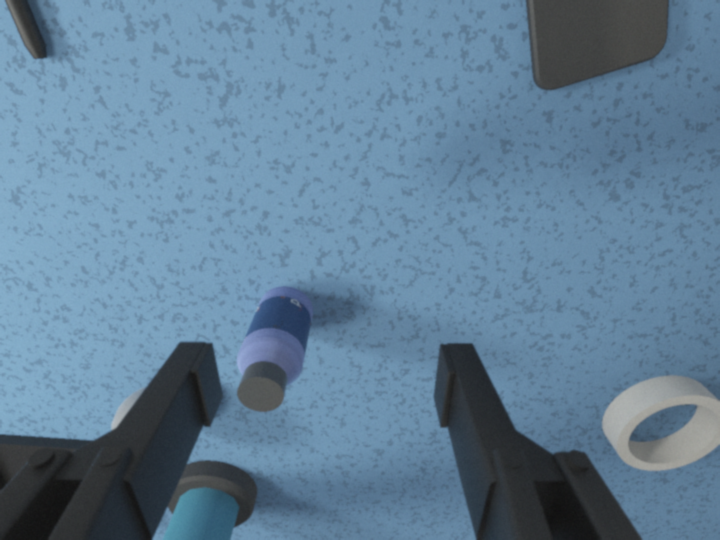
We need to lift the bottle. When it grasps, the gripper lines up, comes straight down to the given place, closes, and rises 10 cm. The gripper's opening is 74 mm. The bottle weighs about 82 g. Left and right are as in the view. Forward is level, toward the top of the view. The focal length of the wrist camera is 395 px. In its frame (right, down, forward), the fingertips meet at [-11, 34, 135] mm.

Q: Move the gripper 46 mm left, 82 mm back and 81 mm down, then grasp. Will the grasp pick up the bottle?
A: Yes.

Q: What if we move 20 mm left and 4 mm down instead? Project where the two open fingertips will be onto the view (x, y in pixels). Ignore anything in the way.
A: [164, 362] and [377, 363]

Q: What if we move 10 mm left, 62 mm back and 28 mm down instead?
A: [238, 431] and [393, 432]

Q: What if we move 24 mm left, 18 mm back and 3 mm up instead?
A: [157, 416] and [367, 417]

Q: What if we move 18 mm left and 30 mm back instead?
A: [183, 432] and [380, 433]
